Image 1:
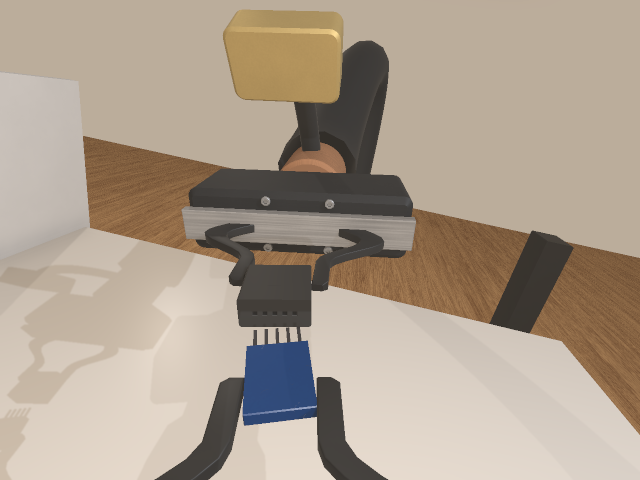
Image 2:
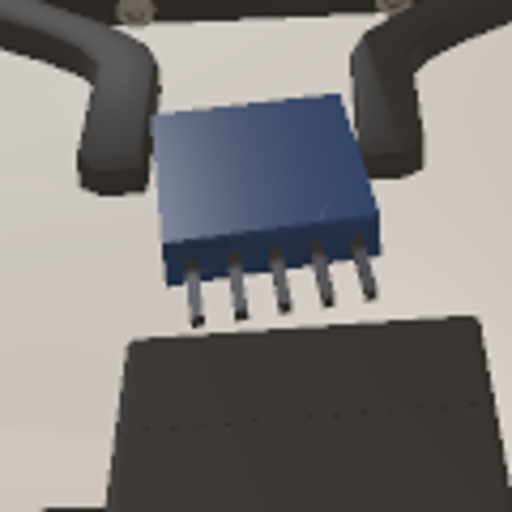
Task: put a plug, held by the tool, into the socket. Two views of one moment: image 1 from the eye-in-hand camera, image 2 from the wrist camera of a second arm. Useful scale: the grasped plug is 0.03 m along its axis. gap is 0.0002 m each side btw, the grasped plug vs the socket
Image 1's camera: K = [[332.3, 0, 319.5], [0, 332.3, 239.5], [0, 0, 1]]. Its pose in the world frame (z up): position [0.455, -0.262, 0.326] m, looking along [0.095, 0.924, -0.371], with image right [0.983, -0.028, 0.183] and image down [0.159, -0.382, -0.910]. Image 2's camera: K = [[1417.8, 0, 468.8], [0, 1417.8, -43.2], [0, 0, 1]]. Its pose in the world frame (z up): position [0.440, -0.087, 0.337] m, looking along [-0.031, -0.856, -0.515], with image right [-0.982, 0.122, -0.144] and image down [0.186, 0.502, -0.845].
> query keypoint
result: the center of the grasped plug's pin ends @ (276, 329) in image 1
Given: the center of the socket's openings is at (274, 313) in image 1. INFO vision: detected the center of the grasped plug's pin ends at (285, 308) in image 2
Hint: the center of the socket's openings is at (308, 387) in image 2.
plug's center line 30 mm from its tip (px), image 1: (280, 415)
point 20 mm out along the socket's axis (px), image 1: (267, 356)
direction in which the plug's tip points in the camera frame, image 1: [-0.14, -0.48, 0.86]
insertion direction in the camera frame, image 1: [-0.02, -0.43, 0.90]
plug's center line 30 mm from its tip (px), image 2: (248, 123)
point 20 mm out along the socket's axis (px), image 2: (304, 223)
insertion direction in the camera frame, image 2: [0.12, 0.45, -0.88]
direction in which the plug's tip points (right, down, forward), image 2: [0.24, 0.39, -0.89]
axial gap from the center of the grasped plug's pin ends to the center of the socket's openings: 8.6 mm
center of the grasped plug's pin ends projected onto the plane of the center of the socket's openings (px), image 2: (286, 386)
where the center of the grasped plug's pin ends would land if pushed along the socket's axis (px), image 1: (279, 312)
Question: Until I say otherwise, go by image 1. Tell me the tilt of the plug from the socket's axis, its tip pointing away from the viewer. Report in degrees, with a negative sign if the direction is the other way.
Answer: -2.3
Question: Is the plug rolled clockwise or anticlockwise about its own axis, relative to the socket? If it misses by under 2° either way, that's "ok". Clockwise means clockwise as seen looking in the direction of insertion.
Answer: ok
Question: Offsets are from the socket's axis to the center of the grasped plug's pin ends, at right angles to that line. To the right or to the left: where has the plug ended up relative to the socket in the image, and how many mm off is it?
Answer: To the right, 1.6 mm
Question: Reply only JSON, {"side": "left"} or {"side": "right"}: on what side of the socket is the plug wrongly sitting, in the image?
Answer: {"side": "right"}
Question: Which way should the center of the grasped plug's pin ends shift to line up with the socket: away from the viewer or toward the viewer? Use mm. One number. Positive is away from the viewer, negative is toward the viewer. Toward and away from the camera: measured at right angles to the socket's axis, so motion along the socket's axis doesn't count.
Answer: +0.6
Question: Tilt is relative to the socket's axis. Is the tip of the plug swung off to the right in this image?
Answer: No.
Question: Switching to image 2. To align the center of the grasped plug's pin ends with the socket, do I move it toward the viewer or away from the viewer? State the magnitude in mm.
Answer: away, 0.3 mm
